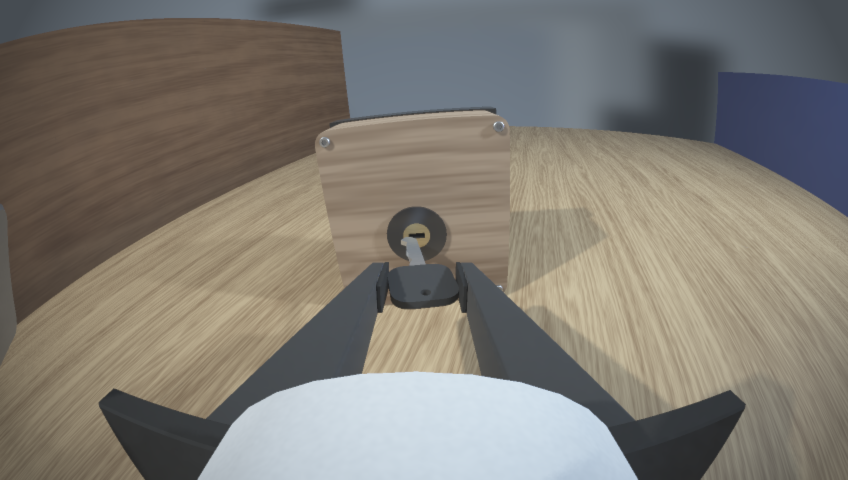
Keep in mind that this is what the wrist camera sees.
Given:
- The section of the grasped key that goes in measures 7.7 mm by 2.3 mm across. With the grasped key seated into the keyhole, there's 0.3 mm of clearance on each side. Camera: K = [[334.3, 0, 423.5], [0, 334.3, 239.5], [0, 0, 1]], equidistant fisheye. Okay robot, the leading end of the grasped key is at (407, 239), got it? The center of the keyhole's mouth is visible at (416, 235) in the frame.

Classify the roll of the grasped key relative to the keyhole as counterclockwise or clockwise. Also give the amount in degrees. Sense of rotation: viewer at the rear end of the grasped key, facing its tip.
Clockwise, 5°
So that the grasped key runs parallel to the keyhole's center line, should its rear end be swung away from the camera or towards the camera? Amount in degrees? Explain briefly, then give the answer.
Tip at (407, 239)
50 mm back along its center line: (425, 295)
If it were straight, that would be at (402, 297)
The difference has a component of 2.6 px towards the camera
At about 2.19 px/mm, that's 2.6 / 2.19 = 1.2 mm
Its rear end leans asin(1.2 / 50) = 1° that way, so its tip points away from the camera
Answer: Away, 1°
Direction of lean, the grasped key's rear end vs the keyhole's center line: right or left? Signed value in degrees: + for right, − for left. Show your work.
Tip at (407, 239)
50 mm back along its center line: (425, 295)
If it were straight, that would be at (402, 297)
The difference has a component of 23.3 px right
At about 2.71 px/mm, that's 23.3 / 2.71 = 8.6 mm
Its rear end leans asin(8.6 / 50) = 10° that way, so its tip points left
Answer: 10
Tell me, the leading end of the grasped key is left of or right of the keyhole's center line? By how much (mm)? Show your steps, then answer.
Tip at (407, 239), keyhole at (416, 235)
Gap along the axis ≈ 4.5 mm
Pushed straight in, it lands at (408, 235)
Its miss has a component of 8.5 px left
Scale that way ≈ 1.95 px/mm
Offset = 8.5 / 1.95 = 4.4 mm
Answer: Left, 4.4 mm
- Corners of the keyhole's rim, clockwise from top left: (408, 233), (424, 232), (425, 237), (408, 239)
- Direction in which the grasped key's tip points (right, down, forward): [-0.17, -0.42, 0.89]
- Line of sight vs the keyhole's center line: 25°
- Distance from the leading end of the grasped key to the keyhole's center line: 4.4 mm
